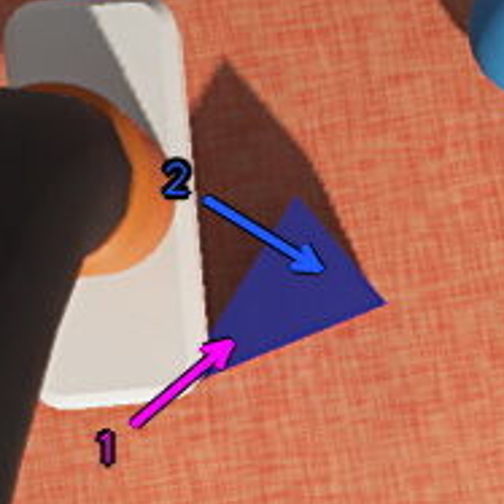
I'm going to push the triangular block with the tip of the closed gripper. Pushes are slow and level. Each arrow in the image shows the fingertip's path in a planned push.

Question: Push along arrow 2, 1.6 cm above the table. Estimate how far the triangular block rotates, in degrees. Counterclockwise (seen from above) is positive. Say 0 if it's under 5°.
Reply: -45
